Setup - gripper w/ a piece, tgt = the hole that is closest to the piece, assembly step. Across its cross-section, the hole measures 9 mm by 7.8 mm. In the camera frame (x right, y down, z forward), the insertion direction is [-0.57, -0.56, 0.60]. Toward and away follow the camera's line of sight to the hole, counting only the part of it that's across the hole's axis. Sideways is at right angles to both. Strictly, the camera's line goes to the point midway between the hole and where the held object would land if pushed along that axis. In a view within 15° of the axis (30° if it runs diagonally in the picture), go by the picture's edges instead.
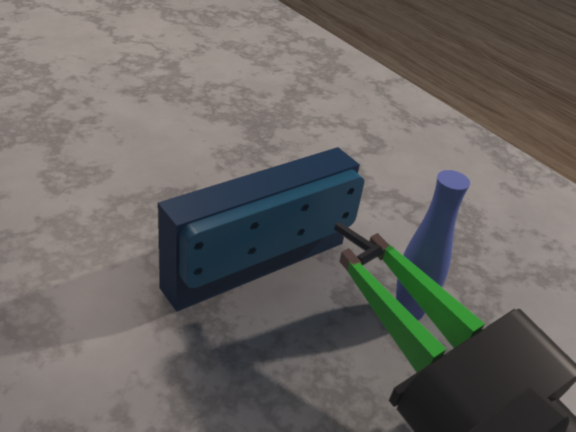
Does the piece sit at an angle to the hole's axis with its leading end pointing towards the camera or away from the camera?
Away
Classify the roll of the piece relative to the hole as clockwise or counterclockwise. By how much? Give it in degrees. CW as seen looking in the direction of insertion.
Hard to tell from this view: probably between 2 degrees counterclockwise and 41 degrees counterclockwise. A closer look or another angle would help.
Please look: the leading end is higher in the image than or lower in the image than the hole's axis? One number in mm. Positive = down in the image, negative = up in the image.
-7.1
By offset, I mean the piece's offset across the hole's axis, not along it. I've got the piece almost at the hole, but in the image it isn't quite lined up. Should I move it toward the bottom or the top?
bottom
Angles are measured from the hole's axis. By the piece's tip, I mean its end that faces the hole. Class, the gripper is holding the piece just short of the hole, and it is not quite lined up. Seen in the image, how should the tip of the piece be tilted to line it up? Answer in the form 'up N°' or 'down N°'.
up 7°
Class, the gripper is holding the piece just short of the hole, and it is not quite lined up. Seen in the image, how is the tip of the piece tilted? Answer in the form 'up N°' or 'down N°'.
down 7°
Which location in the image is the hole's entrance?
(304, 208)
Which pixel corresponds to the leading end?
(337, 226)
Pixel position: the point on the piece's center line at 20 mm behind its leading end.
(354, 237)
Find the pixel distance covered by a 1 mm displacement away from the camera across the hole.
0.7
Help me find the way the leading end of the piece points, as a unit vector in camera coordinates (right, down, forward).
[-0.58, -0.41, 0.70]
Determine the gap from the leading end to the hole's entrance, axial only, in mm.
35.3
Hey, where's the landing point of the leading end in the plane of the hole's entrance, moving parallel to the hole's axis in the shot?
(311, 202)
